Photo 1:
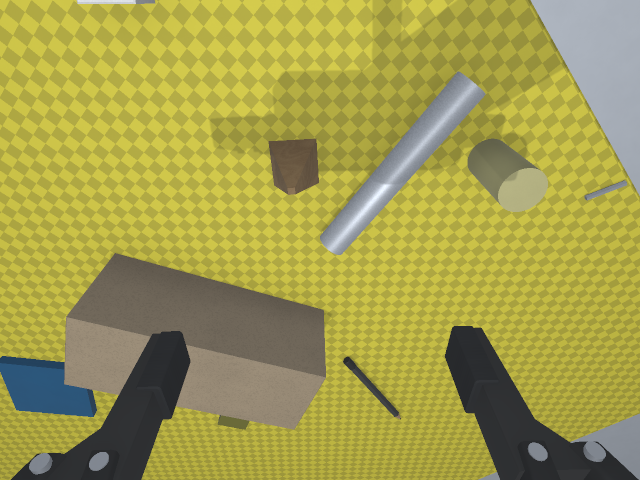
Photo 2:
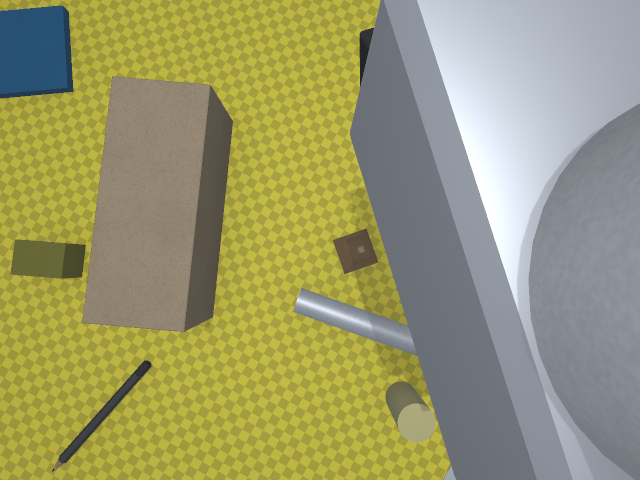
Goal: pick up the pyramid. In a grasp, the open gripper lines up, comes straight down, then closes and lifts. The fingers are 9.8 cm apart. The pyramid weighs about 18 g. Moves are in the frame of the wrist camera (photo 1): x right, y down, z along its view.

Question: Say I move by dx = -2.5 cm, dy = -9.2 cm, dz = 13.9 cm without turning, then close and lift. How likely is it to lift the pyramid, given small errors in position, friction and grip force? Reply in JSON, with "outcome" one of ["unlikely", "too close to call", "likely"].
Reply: {"outcome": "likely"}

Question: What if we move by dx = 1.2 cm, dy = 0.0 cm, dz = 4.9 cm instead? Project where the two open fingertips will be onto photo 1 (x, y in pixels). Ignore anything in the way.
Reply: (244, 319) and (437, 315)

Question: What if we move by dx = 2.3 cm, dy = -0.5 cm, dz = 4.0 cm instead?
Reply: (264, 311) and (467, 308)

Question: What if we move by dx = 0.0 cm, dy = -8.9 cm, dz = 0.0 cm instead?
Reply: (187, 109) and (447, 106)

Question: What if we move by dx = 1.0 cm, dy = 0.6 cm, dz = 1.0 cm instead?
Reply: (219, 355) and (462, 350)

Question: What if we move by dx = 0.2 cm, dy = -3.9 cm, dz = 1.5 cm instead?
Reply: (205, 243) and (441, 239)

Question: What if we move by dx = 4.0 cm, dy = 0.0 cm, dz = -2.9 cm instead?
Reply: (286, 374) and (614, 368)

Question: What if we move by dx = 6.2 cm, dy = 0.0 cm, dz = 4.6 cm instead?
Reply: (344, 320) and (540, 316)

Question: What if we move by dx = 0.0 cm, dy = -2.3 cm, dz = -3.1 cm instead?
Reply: (148, 299) and (484, 293)
